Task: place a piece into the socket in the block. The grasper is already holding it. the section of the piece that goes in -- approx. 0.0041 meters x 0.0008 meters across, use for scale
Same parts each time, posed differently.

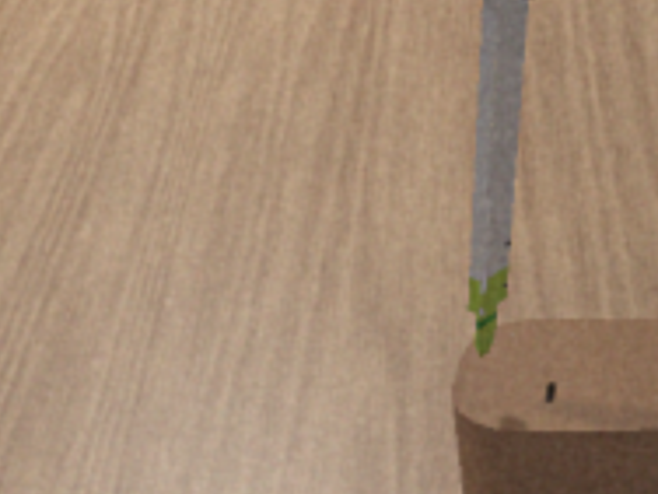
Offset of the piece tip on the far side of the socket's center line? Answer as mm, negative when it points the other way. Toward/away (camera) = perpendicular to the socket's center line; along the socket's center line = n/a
2
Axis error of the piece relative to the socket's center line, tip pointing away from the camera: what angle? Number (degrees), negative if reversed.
0
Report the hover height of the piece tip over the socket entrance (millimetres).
6 mm

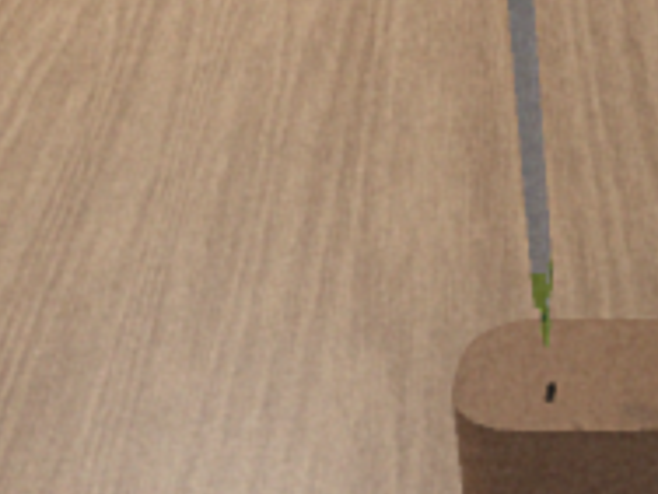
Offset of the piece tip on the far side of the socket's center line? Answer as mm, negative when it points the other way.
0
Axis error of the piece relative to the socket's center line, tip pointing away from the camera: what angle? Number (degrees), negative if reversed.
0
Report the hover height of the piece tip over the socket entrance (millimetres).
7 mm

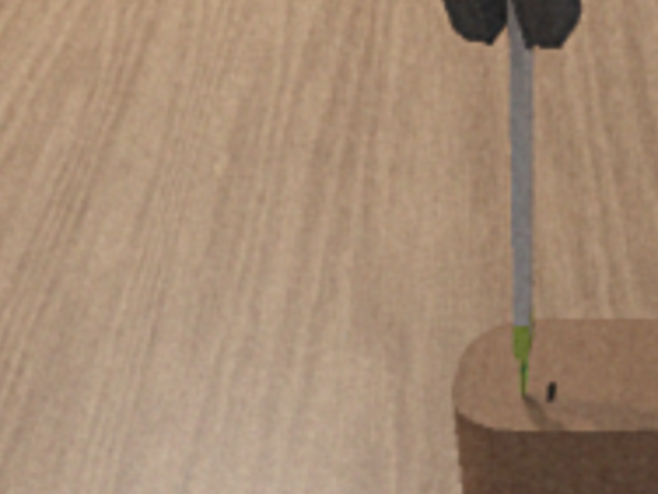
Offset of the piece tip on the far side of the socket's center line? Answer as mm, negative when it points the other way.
-1
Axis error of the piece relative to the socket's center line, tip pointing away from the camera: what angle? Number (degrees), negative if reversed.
0
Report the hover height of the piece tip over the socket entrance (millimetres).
0 mm

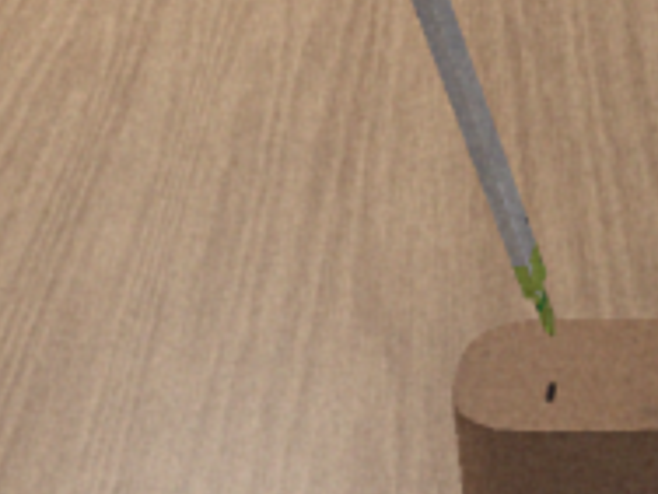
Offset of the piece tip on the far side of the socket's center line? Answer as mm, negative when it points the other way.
0
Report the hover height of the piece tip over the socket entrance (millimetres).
9 mm

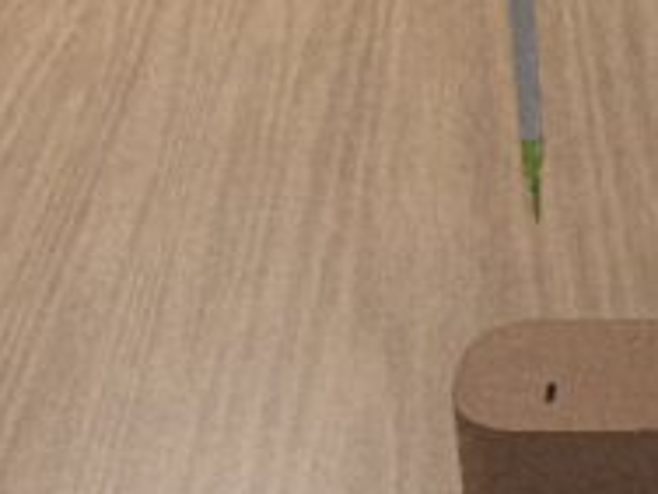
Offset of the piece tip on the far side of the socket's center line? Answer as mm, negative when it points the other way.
0
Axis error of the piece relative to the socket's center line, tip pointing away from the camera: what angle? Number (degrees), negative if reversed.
0
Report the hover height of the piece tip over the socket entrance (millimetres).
26 mm
